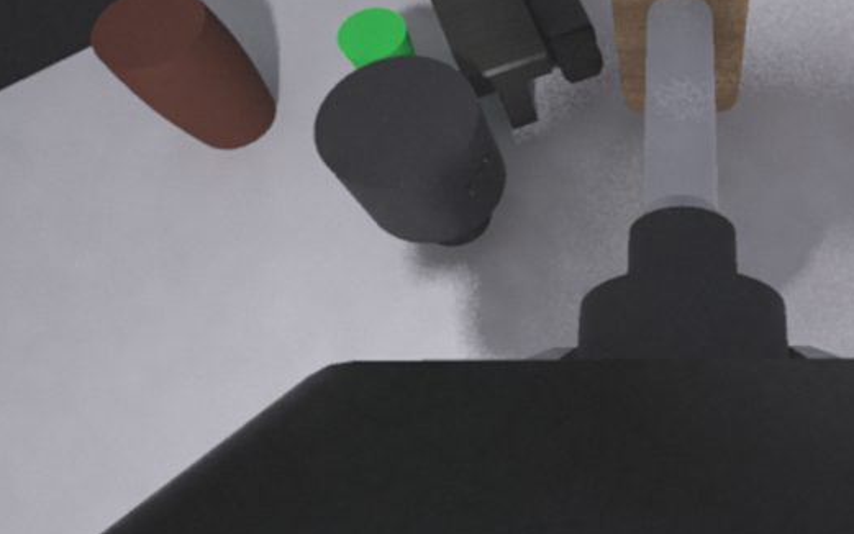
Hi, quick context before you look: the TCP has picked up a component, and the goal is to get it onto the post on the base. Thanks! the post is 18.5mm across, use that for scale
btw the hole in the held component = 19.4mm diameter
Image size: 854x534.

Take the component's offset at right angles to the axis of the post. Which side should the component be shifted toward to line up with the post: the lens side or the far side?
the far side
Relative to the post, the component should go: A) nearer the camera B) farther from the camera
B
